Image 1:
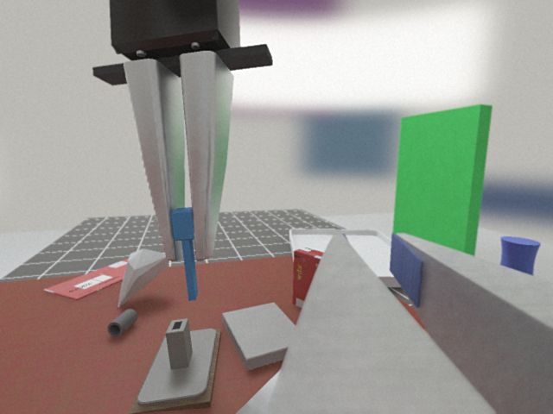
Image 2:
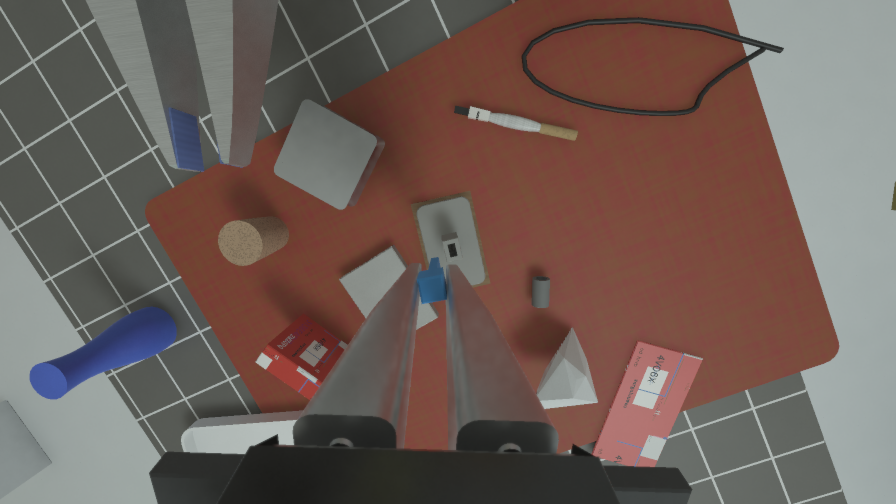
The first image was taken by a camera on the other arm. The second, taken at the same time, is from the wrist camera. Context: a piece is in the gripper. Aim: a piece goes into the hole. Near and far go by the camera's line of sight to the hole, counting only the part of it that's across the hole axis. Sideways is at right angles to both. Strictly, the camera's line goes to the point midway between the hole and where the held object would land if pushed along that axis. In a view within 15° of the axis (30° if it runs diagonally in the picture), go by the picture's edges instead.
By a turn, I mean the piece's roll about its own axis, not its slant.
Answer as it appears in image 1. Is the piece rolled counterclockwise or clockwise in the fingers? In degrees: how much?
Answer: 14 degrees counterclockwise
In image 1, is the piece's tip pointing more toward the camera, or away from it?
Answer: away
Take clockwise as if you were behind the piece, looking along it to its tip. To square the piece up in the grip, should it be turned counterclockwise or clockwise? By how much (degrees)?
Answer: 14 degrees clockwise
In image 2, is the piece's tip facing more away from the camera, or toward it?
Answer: away
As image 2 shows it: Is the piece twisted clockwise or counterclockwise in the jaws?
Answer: counterclockwise
